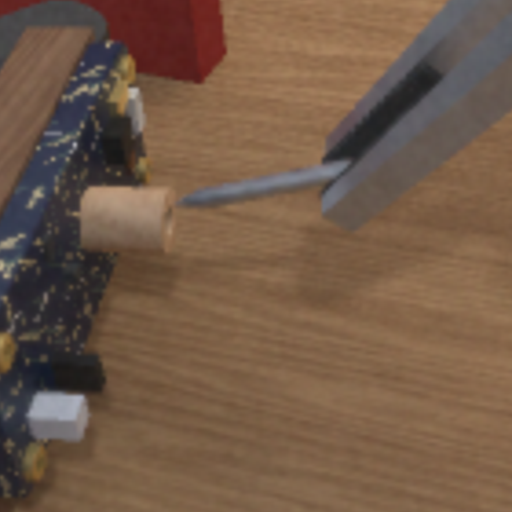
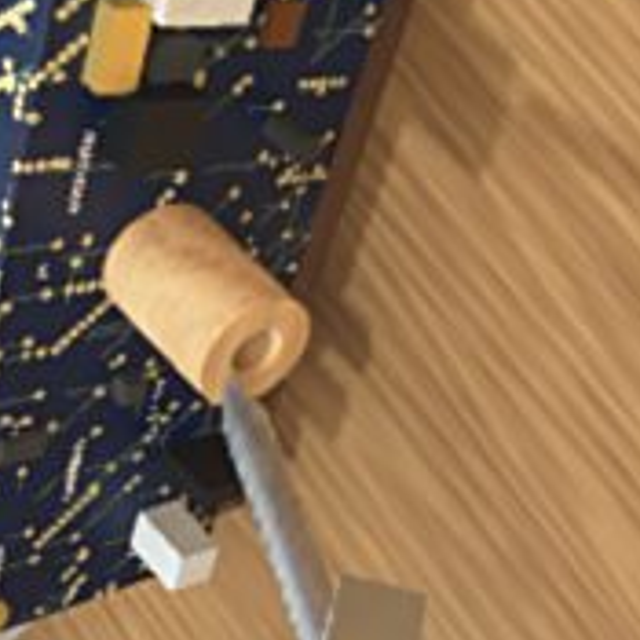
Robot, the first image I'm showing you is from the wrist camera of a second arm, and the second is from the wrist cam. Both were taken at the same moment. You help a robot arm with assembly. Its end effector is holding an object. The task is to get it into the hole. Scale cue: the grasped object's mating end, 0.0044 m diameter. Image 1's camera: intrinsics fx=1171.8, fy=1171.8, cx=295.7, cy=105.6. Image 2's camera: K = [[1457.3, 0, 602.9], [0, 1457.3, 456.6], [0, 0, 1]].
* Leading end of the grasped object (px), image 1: (173, 204)
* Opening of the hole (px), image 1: (169, 221)
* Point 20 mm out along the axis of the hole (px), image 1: (266, 225)
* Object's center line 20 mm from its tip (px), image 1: (261, 187)
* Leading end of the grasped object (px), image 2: (227, 371)
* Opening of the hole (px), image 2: (256, 353)
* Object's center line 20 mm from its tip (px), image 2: (284, 527)
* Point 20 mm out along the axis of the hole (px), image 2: (381, 478)
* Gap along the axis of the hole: 1 mm
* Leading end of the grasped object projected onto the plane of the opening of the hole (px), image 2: (218, 362)
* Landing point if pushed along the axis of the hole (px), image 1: (166, 204)

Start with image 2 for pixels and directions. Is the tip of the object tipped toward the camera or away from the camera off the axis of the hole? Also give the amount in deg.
Away, 11 degrees

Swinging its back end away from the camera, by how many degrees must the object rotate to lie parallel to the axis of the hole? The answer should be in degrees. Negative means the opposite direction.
11

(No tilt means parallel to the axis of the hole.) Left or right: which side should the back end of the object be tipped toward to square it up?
Right

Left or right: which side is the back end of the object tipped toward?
Left

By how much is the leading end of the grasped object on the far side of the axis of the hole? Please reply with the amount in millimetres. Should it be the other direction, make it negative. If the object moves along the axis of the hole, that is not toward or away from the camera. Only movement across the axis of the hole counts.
-3

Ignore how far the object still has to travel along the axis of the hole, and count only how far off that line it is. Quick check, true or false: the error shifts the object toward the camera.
True

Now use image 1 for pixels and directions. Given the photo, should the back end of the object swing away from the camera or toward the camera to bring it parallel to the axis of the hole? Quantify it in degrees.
Away, 17 degrees

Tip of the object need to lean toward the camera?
Yes
